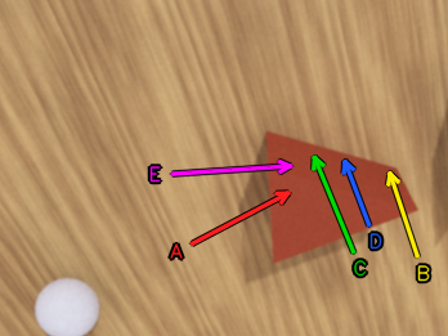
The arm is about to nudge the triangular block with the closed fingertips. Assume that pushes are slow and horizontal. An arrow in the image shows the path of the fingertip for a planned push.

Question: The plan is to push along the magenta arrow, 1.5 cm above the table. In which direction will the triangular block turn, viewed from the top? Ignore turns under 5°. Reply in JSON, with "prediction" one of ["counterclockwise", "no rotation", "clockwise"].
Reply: {"prediction": "clockwise"}
